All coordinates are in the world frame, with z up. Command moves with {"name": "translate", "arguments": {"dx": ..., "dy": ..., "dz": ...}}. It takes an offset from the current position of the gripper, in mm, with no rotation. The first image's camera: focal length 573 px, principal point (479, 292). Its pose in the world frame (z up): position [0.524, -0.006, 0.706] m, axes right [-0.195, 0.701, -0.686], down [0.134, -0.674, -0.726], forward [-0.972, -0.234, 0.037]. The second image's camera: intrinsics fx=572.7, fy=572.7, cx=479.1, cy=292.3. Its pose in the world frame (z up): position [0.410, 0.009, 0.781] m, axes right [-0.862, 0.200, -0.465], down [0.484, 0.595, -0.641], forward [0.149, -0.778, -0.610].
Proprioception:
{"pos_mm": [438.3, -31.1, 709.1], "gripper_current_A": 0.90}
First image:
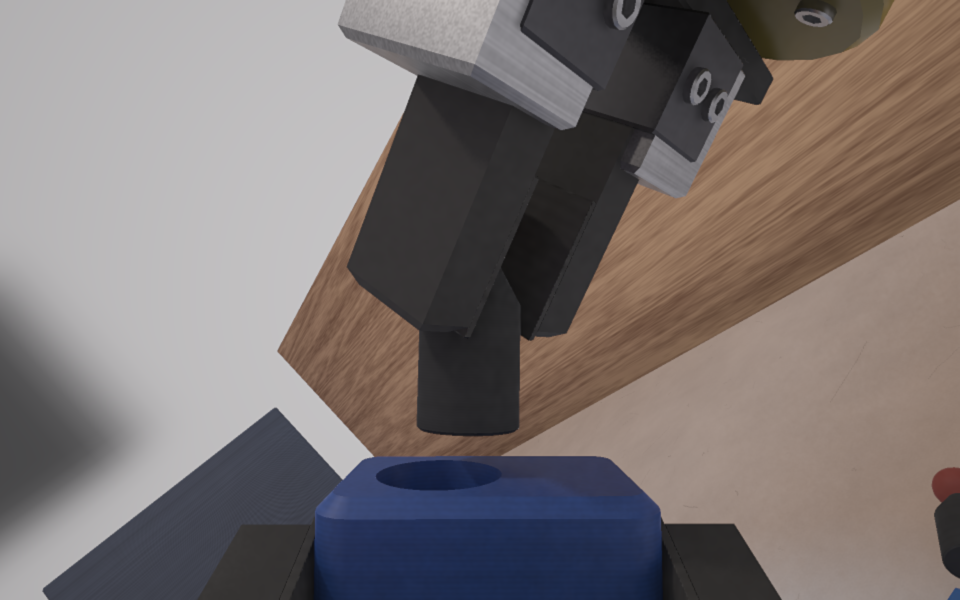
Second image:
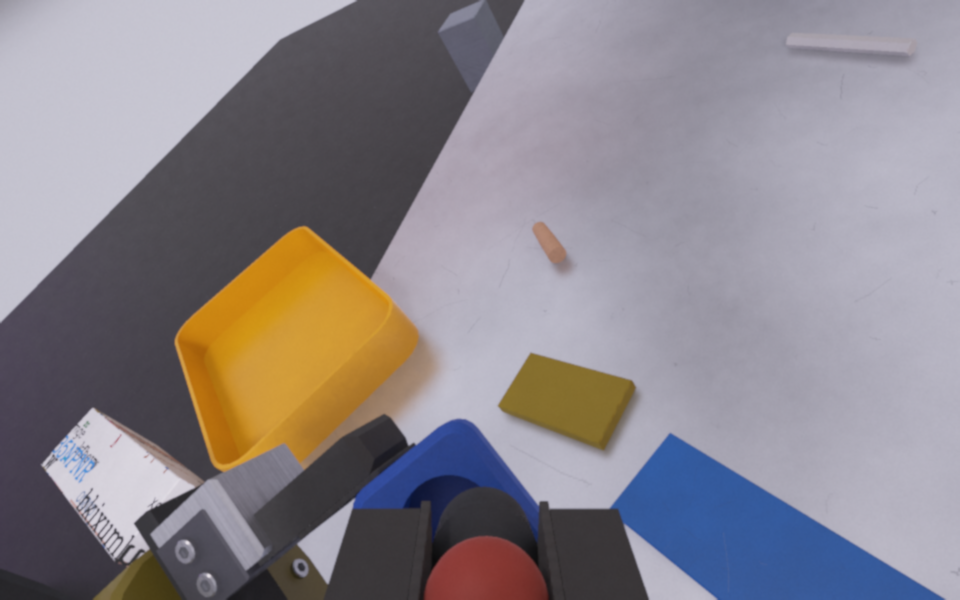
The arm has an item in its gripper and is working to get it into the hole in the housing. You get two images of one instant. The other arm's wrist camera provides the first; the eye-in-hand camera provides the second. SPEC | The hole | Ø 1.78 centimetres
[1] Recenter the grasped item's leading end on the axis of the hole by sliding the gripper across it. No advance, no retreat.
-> {"name": "translate", "arguments": {"dx": 5.5, "dy": -1.4, "dz": 2.8}}
